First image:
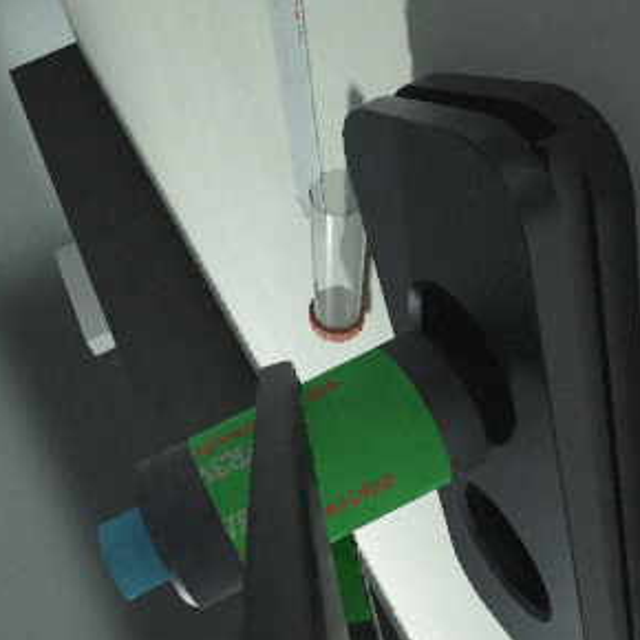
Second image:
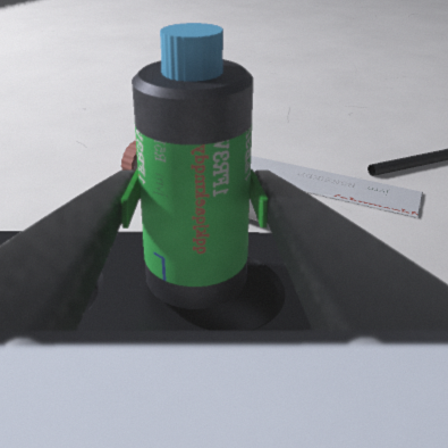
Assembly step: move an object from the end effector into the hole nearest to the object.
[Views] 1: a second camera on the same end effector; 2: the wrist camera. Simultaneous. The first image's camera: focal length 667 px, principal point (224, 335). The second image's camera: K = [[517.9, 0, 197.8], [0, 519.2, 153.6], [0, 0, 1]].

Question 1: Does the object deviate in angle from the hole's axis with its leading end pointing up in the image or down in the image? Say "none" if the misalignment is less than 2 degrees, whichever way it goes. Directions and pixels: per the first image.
none

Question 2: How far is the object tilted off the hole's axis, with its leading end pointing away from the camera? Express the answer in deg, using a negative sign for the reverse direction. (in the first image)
-1

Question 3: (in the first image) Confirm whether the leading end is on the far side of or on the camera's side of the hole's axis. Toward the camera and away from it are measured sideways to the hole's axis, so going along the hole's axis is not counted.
far side

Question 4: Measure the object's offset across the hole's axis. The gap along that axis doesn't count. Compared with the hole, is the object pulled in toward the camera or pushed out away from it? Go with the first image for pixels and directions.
Pushed out

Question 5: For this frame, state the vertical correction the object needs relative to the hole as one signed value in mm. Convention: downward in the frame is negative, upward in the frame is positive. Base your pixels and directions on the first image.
+5.6 mm

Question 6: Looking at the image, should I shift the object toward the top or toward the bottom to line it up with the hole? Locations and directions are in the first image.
Shift it toward the top of the image.
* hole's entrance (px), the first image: (457, 362)
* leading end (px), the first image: (449, 394)
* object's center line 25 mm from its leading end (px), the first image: (354, 441)
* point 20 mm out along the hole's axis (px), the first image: (377, 400)
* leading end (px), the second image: (196, 277)
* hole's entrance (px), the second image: (226, 289)
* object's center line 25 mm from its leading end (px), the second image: (195, 217)
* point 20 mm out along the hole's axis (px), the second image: (227, 241)
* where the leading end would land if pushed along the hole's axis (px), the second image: (196, 282)
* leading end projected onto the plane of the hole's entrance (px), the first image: (456, 390)

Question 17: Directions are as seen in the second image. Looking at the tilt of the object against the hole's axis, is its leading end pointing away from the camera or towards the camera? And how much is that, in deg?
0 degrees
